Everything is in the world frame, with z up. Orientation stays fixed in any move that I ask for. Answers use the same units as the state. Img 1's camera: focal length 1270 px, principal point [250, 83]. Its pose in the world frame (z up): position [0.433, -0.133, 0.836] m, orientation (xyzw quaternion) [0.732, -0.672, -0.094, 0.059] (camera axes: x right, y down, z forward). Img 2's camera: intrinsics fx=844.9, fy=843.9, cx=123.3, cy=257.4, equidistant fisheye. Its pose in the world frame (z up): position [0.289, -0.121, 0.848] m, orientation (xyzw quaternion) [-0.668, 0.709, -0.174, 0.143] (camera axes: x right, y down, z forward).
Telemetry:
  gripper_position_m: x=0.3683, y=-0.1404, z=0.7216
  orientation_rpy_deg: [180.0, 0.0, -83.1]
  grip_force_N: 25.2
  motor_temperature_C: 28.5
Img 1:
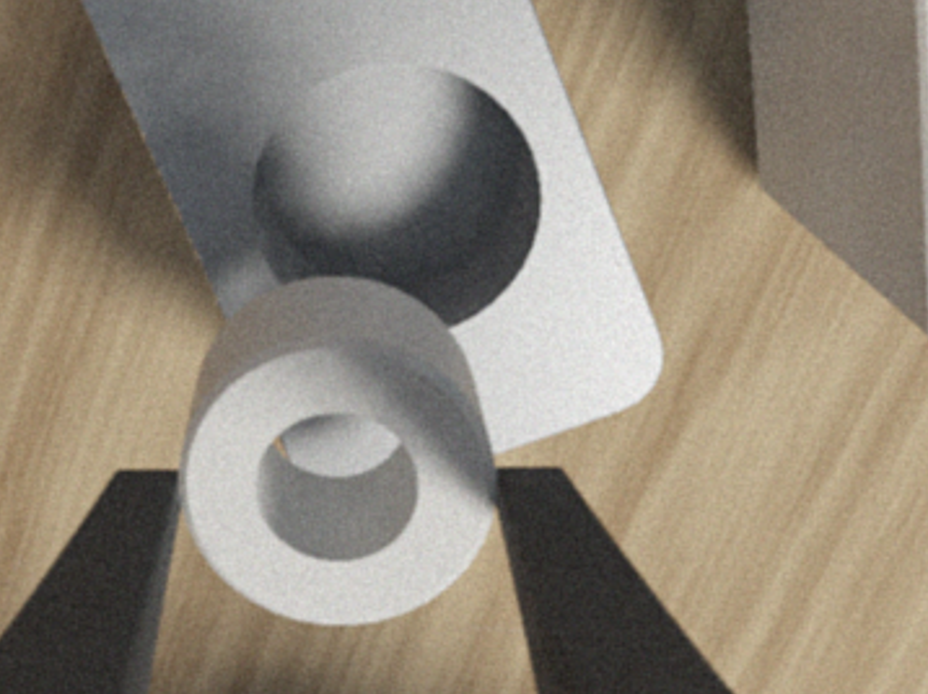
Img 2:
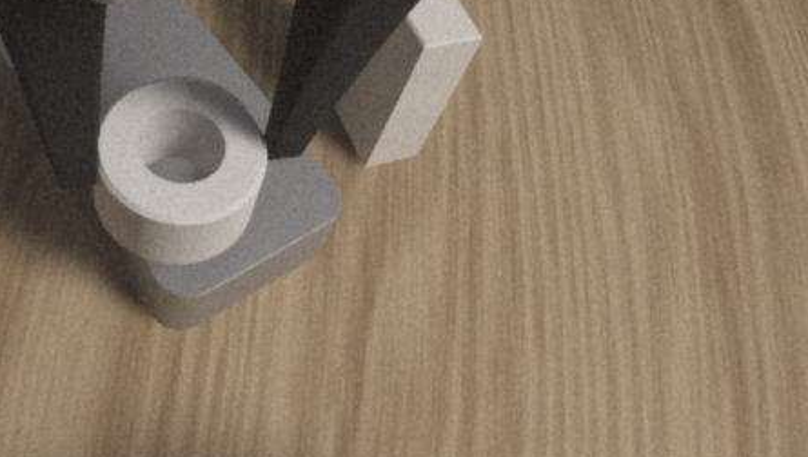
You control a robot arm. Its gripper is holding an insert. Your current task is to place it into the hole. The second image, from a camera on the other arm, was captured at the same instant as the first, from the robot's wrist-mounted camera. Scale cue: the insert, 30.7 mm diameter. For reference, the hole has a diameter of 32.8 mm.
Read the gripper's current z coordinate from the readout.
0.7216 m
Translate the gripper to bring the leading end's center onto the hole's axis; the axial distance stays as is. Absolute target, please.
x=0.3887, y=-0.1454, z=0.7216
